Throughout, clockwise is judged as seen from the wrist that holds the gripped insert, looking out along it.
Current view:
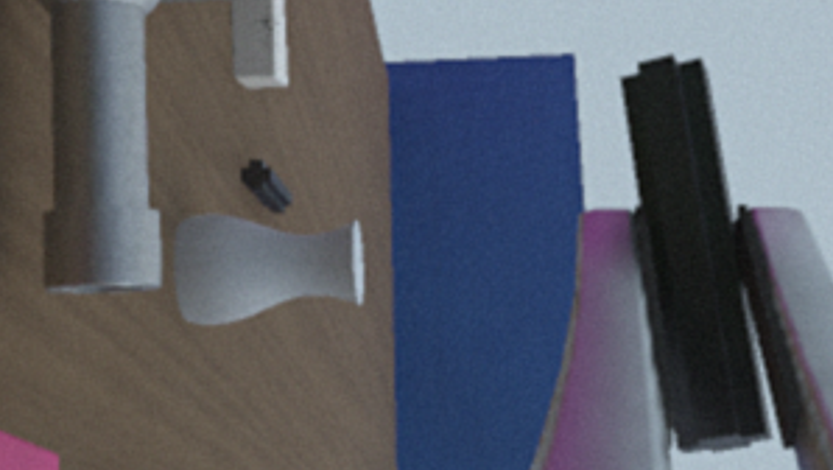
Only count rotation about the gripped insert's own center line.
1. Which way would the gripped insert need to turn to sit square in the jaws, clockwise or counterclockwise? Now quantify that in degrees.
18° clockwise
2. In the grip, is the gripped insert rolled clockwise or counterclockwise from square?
counterclockwise
